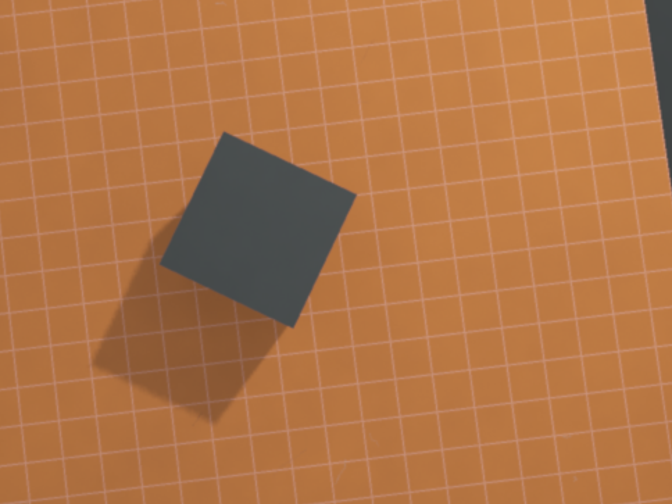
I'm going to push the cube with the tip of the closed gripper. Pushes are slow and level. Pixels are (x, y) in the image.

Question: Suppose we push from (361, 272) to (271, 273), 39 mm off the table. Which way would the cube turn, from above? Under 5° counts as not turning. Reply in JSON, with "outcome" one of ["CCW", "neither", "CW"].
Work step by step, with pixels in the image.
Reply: In the image, it goes mostly left.
The center of mass is at (260, 234).
The push's line passes below the center of mass.
Pushing left, below the center of mass, turns it clockwise.
Answer: {"outcome": "CW"}
